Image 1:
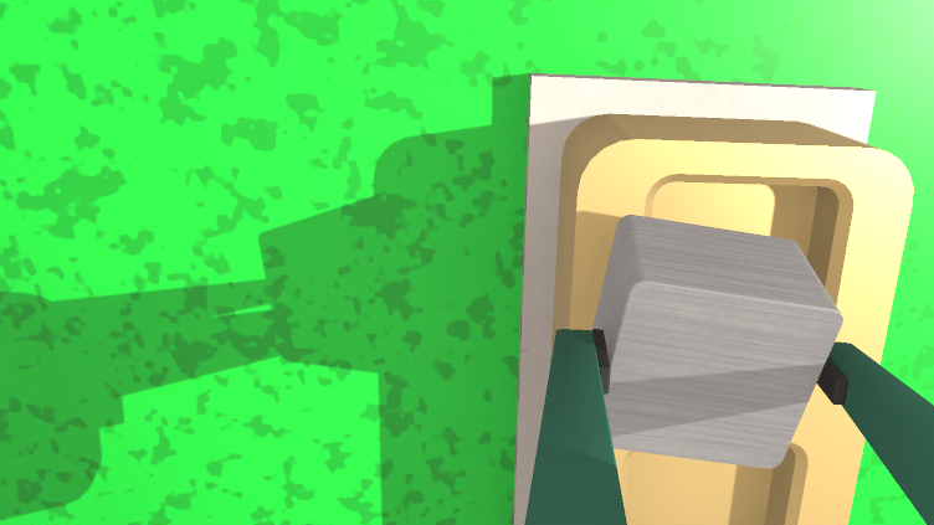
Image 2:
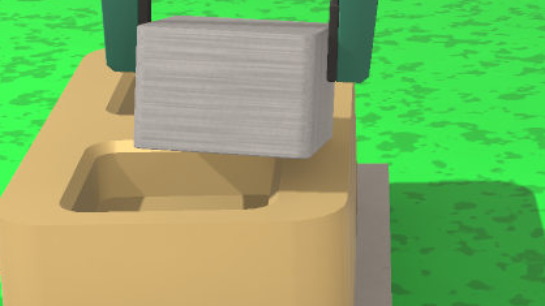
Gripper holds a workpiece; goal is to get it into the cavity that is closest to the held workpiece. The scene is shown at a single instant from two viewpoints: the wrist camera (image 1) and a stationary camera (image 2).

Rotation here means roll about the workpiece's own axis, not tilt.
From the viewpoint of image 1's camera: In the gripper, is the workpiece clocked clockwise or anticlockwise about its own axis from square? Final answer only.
clockwise

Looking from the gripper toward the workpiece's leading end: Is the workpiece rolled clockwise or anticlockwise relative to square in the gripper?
clockwise
